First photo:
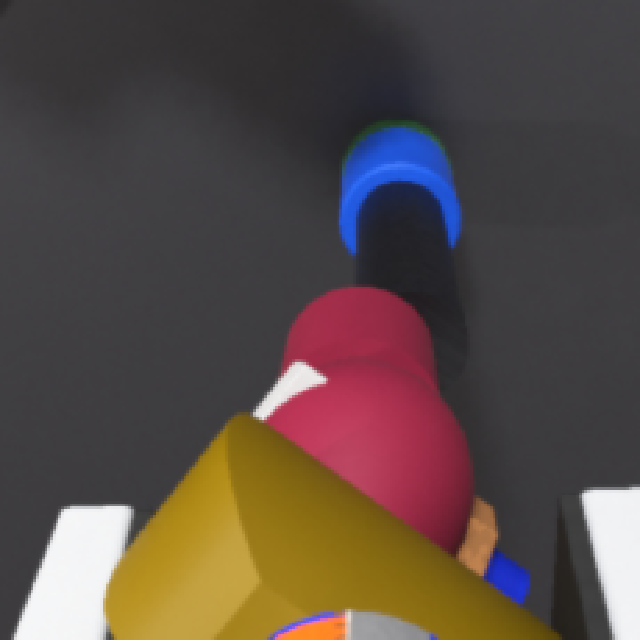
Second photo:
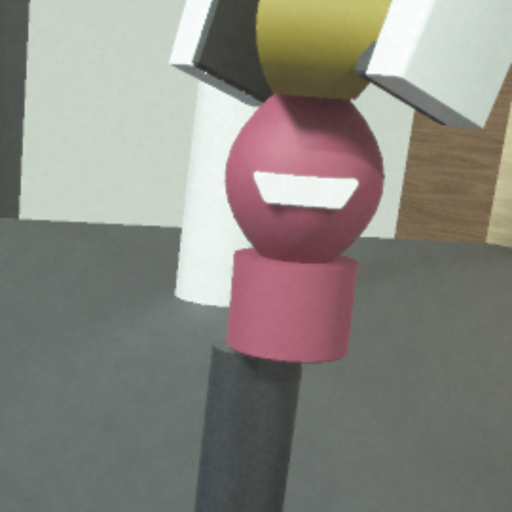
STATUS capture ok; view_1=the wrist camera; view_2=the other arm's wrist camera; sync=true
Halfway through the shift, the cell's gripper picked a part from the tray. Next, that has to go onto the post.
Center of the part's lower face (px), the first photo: x=359, y=356
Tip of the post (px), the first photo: x=411, y=346
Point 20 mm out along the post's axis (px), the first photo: x=418, y=439
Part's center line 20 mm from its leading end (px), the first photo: x=357, y=446
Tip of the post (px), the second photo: x=258, y=348
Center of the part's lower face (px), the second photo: x=286, y=348
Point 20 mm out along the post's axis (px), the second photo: x=273, y=225
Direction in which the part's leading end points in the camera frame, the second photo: [-0.07, 0.94, 0.33]
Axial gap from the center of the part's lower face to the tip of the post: 1.6 mm
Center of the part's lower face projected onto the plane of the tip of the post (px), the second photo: x=285, y=358
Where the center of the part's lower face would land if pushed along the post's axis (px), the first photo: x=359, y=350
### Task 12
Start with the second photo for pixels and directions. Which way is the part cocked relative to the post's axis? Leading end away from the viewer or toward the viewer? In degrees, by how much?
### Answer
1 deg away
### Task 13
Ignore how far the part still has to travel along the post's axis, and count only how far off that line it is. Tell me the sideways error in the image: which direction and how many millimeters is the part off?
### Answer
Right, 4.6 mm
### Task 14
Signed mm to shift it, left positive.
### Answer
4.6 mm
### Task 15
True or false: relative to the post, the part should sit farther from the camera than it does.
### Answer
True
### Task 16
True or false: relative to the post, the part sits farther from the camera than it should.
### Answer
False
